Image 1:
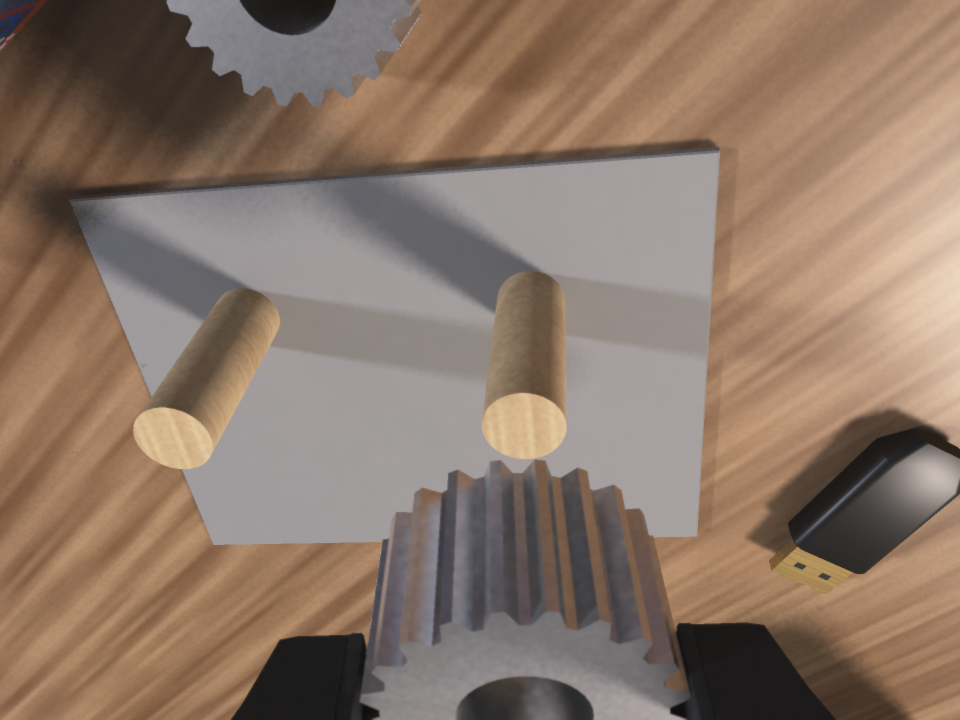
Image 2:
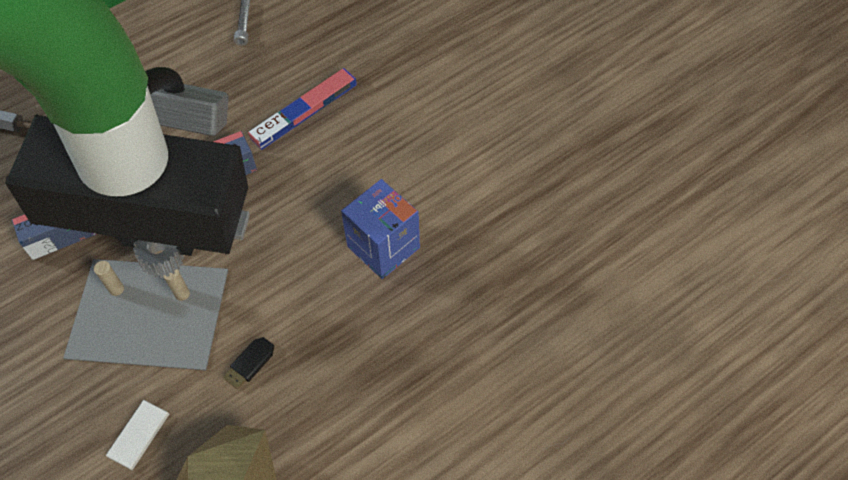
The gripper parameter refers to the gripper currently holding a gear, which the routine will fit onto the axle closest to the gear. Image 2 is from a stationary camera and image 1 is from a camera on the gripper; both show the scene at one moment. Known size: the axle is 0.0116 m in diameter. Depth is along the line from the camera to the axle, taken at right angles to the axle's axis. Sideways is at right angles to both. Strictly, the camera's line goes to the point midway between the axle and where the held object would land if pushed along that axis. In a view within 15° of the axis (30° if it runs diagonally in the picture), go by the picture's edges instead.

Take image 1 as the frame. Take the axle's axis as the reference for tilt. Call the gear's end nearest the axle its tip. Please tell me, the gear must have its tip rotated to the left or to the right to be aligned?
To the right.
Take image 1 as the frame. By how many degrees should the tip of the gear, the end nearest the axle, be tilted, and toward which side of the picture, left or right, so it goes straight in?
4.2° to the right
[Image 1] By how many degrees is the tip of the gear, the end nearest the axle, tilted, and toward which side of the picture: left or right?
4.2° to the left
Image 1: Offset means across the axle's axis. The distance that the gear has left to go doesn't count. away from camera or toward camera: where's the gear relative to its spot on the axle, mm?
away from camera, 0.8 mm
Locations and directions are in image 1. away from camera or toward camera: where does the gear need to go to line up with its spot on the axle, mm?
toward camera, 0.8 mm
